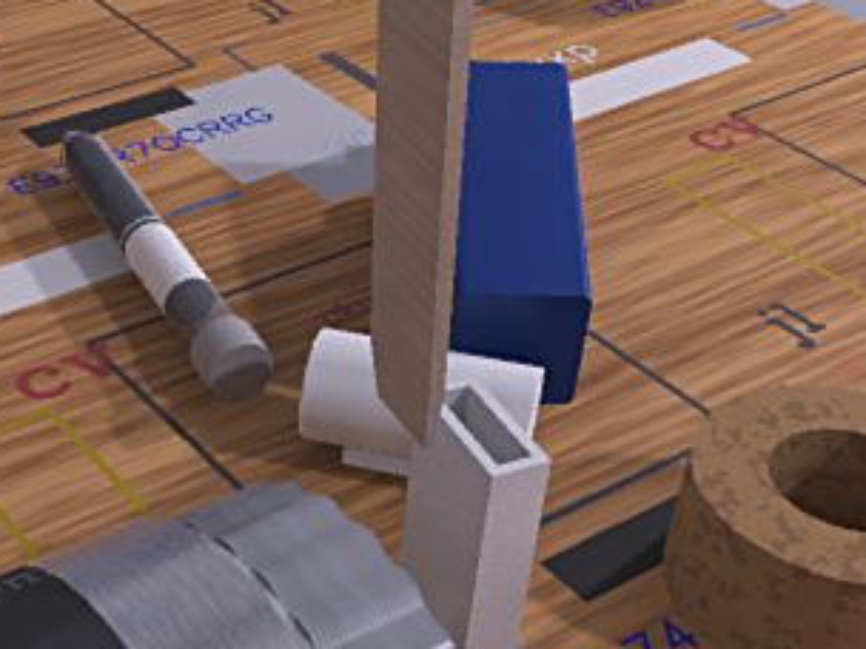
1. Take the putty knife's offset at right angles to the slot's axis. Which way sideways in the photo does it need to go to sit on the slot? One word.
right

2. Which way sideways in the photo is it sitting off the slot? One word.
left

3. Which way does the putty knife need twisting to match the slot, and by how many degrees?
Clockwise, 6°

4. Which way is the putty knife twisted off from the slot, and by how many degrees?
Counterclockwise, 6°

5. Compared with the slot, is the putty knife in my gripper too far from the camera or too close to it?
It's too close to the camera.

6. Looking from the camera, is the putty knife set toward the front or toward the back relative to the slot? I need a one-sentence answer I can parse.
It is set toward the front.

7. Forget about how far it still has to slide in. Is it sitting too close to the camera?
Yes

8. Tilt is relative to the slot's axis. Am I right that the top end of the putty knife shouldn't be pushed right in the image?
No

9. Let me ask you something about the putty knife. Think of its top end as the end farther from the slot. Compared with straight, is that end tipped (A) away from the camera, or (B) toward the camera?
B

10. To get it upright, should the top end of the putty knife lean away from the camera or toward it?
away
